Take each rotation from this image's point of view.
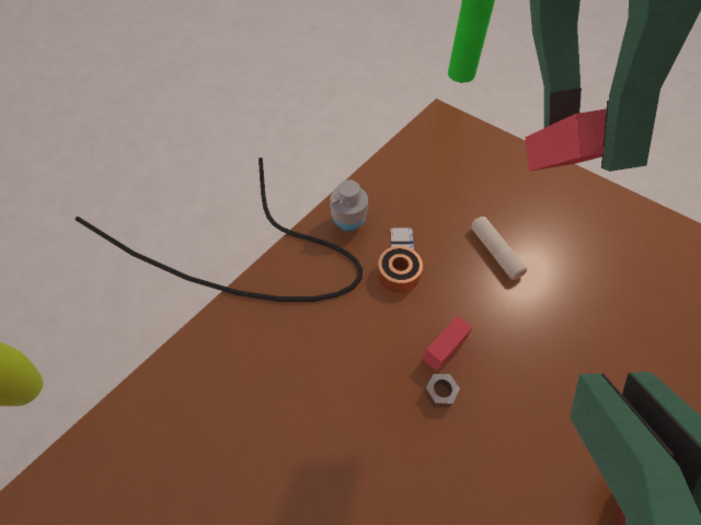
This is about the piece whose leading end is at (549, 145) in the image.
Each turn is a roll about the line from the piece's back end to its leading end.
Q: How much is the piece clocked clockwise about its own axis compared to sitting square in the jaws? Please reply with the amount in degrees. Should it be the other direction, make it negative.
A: -19

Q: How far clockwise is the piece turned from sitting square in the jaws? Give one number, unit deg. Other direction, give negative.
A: -19
